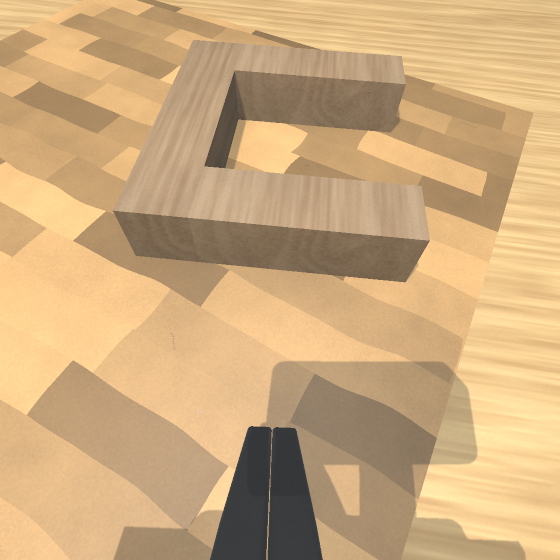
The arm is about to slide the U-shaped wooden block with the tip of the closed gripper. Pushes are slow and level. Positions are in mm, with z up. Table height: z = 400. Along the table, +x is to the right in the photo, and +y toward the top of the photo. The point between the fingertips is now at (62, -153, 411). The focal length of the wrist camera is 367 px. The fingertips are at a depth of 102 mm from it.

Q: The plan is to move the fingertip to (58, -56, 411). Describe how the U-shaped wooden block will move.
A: It slides along with almost no turn.

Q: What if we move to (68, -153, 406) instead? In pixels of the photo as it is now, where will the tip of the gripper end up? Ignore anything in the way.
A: (290, 441)

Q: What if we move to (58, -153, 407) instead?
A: (255, 440)

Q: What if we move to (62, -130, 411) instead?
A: (272, 360)
